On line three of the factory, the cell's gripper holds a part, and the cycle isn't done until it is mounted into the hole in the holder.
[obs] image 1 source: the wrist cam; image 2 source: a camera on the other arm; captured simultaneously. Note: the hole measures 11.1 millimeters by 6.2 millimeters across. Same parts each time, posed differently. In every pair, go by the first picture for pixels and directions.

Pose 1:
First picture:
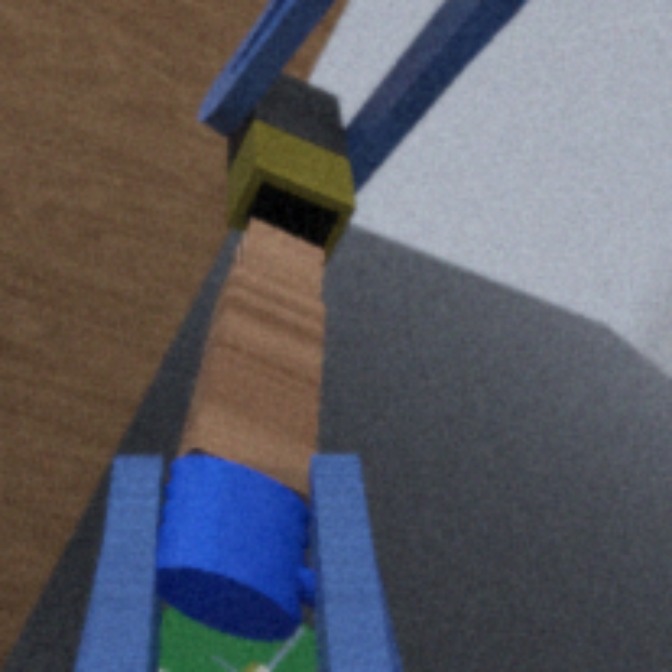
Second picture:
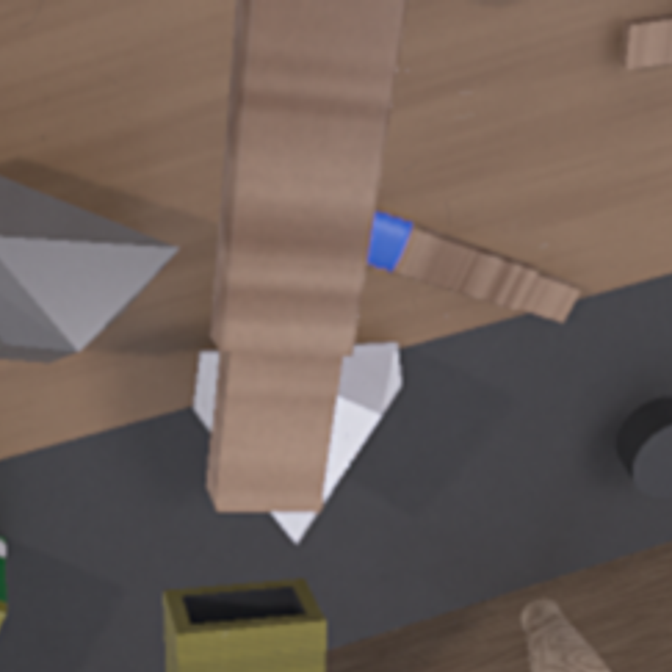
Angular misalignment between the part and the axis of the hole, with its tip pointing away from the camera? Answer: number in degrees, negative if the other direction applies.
3

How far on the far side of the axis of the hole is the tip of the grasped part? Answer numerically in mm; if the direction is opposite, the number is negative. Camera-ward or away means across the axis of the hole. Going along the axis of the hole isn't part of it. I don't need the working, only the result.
-0.8

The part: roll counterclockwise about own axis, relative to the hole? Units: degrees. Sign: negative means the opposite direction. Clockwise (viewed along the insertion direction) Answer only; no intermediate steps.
0

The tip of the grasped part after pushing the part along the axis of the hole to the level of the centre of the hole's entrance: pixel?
(277, 212)

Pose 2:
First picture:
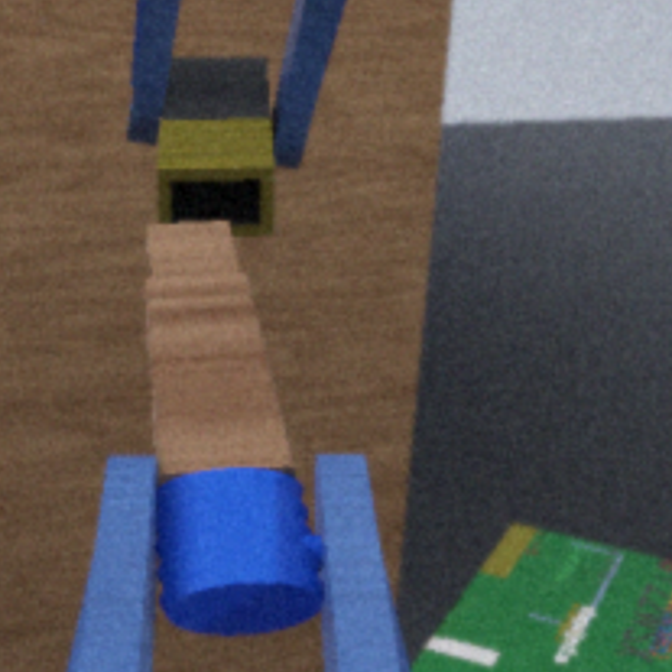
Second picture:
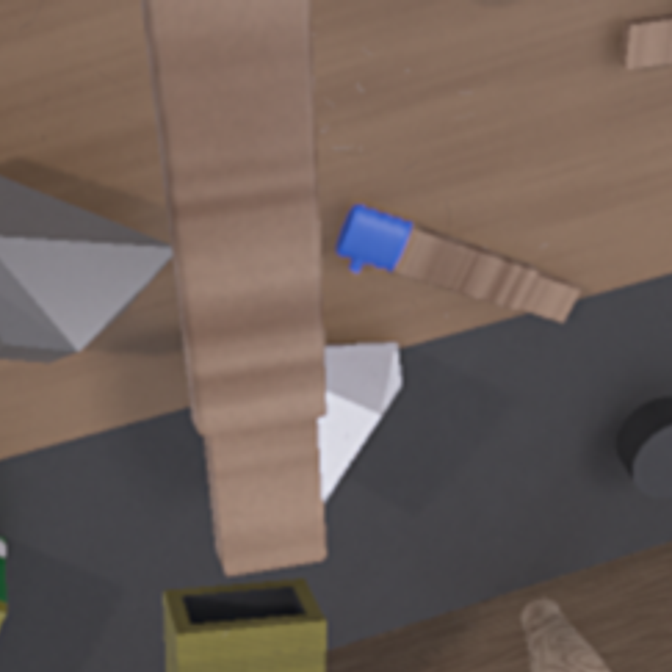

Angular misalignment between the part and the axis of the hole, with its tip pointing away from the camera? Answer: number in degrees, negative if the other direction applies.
1

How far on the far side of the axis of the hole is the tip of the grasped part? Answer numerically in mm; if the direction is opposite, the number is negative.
3.6

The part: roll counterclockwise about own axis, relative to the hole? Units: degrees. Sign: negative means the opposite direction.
0

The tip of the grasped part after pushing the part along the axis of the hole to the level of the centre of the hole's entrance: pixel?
(188, 228)

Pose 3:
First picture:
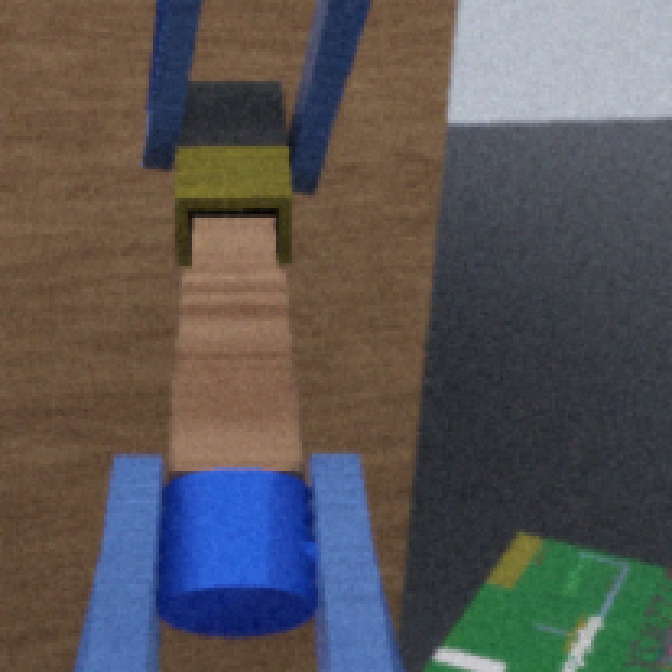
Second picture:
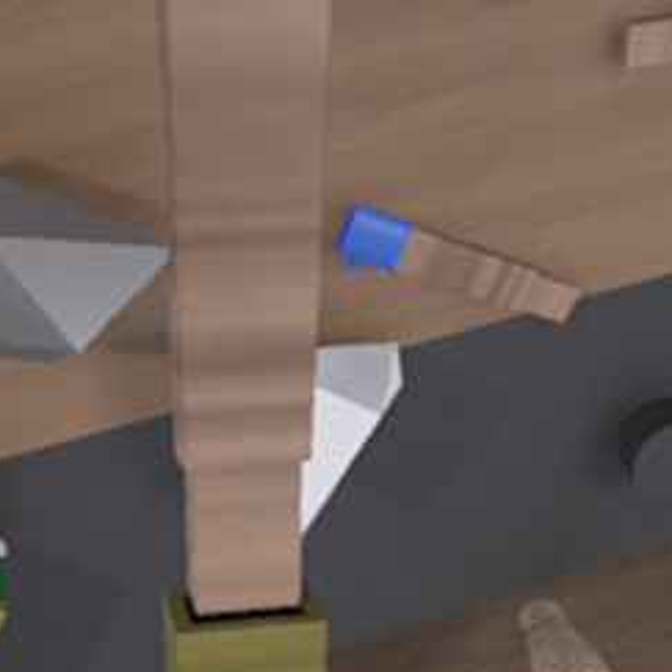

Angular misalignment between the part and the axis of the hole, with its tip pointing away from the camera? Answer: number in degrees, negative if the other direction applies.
0

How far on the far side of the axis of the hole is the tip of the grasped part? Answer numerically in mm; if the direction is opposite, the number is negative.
0.0

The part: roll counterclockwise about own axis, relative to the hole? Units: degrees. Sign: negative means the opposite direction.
0

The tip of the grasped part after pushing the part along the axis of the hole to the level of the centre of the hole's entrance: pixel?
(233, 231)

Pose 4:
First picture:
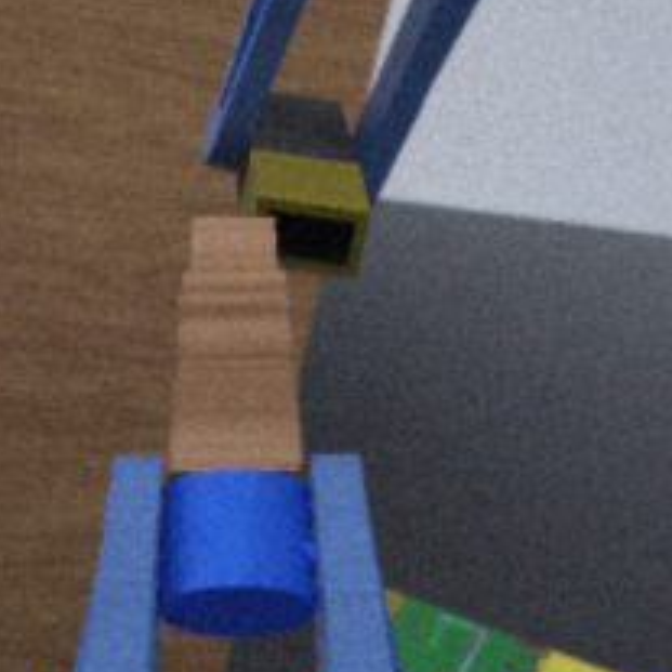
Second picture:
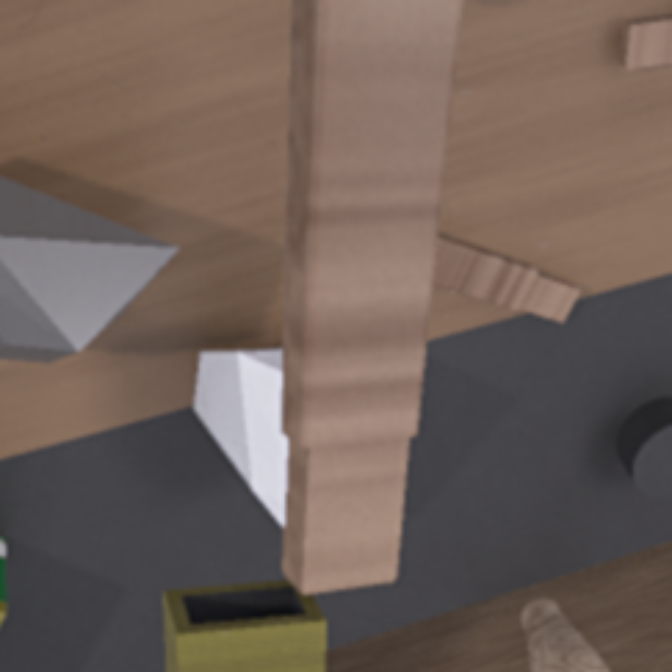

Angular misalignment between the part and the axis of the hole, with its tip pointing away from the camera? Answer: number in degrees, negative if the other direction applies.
-1

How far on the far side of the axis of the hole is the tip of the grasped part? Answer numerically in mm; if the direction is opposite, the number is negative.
-2.8

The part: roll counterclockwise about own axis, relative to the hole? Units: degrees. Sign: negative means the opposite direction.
11

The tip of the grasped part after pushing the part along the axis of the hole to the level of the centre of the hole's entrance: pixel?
(233, 227)

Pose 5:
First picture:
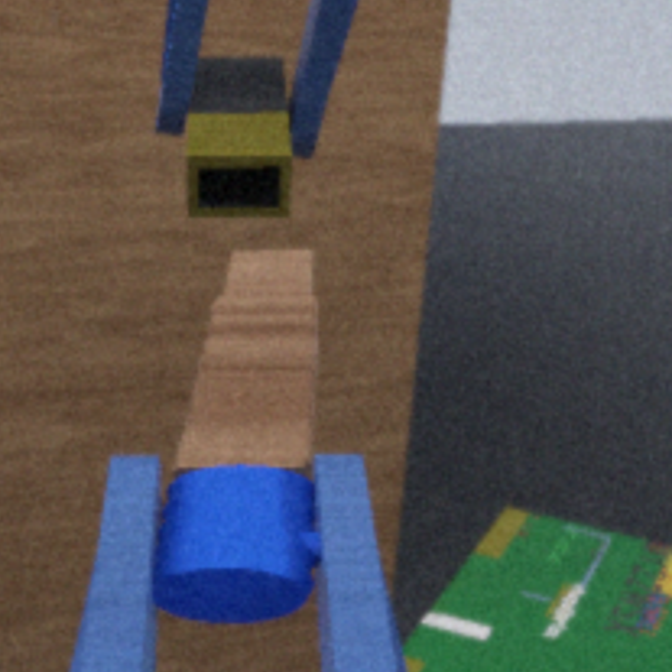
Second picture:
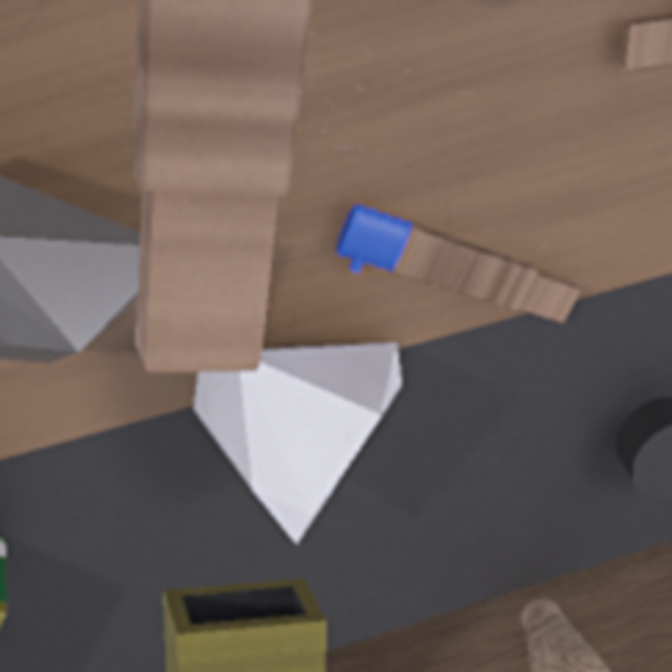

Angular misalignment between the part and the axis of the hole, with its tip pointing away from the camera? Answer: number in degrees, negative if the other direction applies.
5

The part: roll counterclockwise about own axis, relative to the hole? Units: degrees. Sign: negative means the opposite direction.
3

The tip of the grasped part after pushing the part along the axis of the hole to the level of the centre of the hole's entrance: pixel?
(268, 186)
